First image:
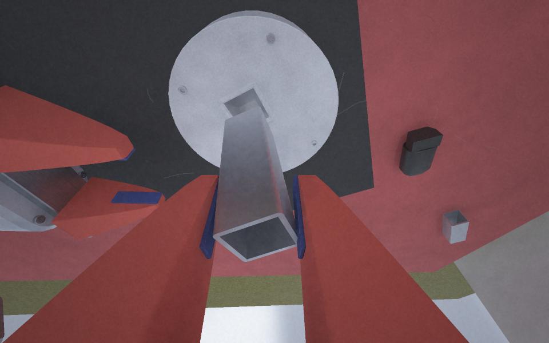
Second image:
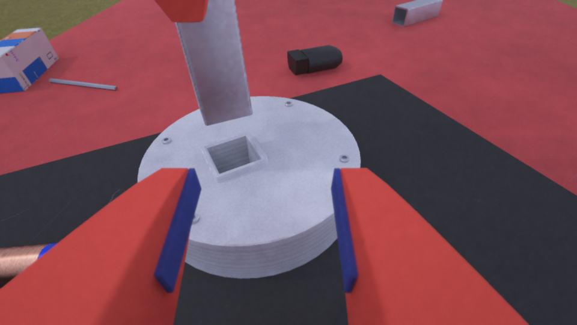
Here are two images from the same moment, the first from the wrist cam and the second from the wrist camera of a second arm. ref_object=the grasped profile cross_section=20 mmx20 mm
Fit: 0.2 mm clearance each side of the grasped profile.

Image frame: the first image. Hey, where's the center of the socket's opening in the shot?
(247, 111)
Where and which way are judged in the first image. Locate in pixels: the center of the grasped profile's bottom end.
(250, 129)
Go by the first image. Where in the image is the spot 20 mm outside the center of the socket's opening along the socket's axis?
(245, 128)
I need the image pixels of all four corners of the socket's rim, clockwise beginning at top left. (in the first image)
(223, 104), (253, 88), (269, 117), (241, 130)
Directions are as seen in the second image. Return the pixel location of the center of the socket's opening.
(233, 151)
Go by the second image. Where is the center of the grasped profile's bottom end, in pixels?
(225, 110)
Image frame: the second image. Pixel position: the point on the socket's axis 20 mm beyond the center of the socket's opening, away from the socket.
(225, 116)
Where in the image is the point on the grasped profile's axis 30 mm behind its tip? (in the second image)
(208, 36)
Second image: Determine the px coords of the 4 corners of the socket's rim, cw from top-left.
(206, 146), (245, 134), (261, 157), (218, 172)
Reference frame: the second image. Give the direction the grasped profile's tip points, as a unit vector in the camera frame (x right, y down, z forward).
[0.07, 0.79, 0.60]
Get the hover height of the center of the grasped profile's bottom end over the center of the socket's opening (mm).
21.3 mm
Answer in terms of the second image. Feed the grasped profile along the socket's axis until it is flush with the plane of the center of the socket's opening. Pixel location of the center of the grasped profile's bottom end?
(232, 148)
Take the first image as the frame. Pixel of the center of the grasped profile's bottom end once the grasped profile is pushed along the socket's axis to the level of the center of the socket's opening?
(251, 110)
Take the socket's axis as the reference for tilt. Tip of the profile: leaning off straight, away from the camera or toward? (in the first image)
Away
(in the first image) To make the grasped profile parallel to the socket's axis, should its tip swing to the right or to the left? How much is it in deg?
Right, 5°
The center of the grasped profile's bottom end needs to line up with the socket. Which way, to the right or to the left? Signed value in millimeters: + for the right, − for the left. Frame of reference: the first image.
-2.6
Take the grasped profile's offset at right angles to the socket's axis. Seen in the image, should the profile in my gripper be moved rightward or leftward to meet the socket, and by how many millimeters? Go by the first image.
Leftward, 2.6 mm
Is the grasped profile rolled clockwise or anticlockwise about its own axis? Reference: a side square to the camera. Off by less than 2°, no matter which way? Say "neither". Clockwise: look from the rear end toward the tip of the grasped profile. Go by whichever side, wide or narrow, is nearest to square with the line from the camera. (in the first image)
Anticlockwise
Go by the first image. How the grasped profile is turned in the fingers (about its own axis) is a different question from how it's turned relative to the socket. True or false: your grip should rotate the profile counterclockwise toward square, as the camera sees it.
False
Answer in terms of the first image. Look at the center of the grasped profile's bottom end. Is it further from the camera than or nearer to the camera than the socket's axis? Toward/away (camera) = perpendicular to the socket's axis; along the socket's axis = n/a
Nearer
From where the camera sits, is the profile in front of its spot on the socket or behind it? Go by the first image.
in front
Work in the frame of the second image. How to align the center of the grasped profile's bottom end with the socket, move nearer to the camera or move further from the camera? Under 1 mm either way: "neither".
Nearer
